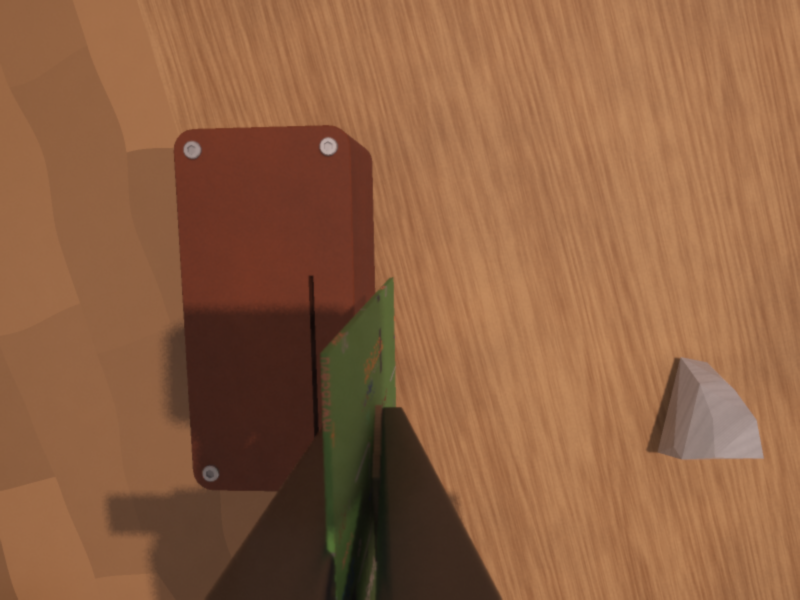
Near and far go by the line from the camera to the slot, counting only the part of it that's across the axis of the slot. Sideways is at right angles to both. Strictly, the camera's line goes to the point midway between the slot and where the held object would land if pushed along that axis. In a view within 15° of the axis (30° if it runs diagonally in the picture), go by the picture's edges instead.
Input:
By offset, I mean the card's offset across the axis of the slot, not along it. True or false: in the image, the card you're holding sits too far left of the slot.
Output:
False

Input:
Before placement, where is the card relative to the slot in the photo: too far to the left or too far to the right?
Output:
It's too far to the right.

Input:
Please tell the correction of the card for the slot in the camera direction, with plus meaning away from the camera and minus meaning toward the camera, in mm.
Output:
+12.7 mm
